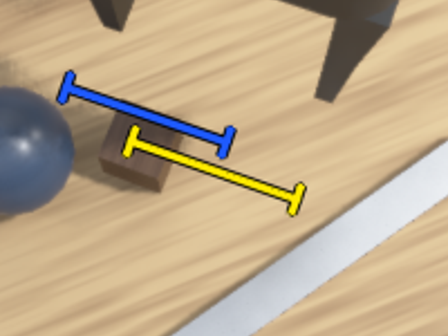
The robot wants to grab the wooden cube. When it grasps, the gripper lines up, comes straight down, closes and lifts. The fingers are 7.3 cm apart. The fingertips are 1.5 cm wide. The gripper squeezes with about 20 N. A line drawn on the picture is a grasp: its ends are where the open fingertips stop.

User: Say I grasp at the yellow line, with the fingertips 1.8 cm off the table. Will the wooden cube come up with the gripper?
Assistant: No.
